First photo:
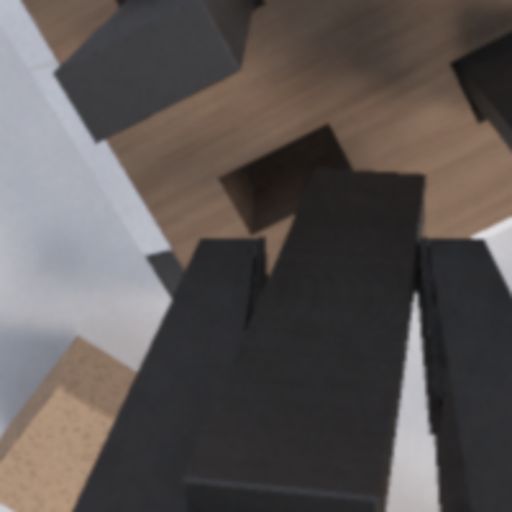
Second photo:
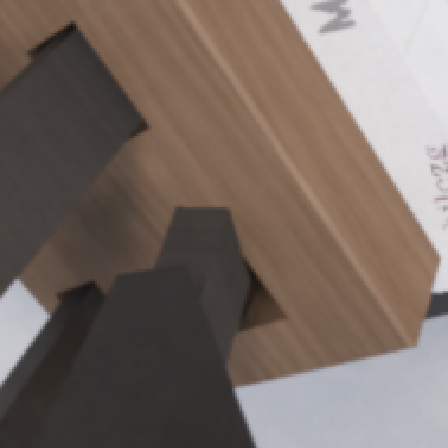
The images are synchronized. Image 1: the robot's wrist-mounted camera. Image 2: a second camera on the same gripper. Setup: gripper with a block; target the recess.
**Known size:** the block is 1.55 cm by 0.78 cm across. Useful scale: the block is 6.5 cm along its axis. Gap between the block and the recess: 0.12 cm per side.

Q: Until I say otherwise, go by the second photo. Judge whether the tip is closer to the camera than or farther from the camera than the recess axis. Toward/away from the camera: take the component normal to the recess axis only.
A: Closer

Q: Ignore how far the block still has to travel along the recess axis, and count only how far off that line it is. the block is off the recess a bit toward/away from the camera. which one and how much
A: toward, 10.1 mm

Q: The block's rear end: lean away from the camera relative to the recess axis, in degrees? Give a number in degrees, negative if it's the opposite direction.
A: 7

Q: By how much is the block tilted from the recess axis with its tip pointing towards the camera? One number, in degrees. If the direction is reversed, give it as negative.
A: 7

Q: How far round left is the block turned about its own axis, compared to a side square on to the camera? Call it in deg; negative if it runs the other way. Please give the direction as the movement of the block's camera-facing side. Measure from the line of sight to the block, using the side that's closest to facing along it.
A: 24

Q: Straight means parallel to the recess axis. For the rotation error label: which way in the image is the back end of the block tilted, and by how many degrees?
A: Right, 9°

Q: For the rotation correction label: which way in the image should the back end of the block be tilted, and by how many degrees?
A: Left, 9°

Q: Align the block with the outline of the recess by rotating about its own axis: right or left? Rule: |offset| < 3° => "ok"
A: Left

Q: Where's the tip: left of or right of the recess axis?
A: Left

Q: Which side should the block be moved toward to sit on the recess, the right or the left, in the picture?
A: right
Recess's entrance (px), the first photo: (289, 180)
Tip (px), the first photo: (370, 195)
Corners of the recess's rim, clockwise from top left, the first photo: (217, 178), (328, 122), (360, 182), (251, 236)
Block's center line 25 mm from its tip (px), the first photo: (346, 282)
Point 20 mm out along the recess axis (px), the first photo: (290, 232)
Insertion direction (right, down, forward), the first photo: [-0.05, -0.30, 0.95]
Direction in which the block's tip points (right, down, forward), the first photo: [0.14, -0.37, 0.92]
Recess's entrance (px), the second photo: (231, 283)
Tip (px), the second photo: (214, 243)
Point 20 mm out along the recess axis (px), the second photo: (183, 374)
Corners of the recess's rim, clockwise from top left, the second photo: (174, 249), (225, 230), (288, 318), (237, 332)
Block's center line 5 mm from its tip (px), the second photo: (206, 270)
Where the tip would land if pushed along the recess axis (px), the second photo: (225, 224)
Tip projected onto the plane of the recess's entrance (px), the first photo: (367, 184)

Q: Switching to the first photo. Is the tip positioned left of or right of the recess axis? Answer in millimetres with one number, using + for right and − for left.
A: 11.1

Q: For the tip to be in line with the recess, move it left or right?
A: Left

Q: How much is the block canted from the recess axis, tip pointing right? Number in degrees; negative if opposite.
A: 12
